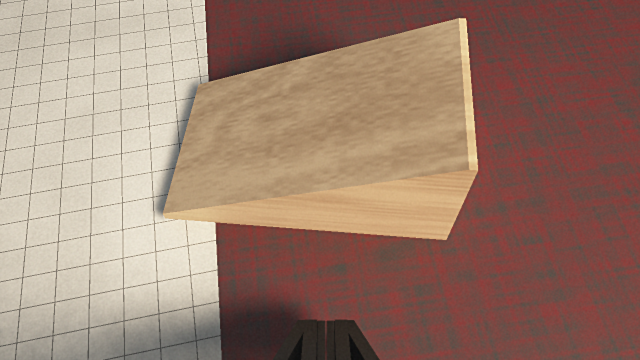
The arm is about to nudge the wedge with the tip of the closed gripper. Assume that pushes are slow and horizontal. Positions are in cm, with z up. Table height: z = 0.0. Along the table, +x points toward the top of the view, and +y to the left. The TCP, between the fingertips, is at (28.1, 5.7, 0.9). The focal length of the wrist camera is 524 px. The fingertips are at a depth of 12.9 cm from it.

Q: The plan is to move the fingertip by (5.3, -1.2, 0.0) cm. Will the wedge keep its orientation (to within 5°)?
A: No

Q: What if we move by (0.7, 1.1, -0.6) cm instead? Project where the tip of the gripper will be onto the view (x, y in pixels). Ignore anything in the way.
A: (285, 319)
